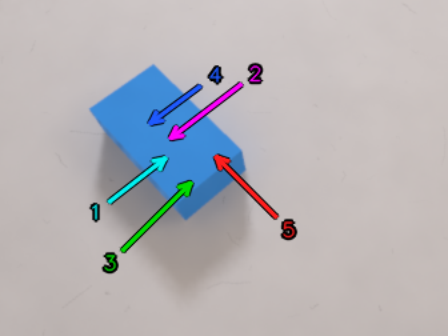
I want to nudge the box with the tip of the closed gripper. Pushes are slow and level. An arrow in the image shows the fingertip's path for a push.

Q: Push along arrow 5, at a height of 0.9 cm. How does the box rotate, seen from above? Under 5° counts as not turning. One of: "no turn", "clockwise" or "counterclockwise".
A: counterclockwise
